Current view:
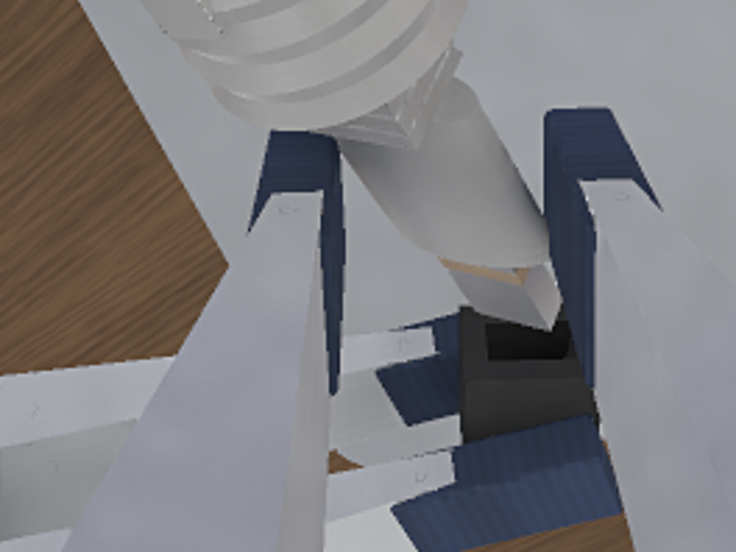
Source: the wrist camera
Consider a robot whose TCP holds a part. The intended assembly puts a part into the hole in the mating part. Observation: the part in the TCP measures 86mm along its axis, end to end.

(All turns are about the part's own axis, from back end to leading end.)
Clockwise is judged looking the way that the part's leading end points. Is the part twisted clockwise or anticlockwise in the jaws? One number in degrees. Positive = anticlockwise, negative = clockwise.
-27
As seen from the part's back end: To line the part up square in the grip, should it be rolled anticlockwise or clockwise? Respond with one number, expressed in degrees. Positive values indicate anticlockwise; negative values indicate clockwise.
27
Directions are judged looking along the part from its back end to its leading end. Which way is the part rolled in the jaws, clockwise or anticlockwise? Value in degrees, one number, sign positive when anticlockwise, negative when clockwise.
-27
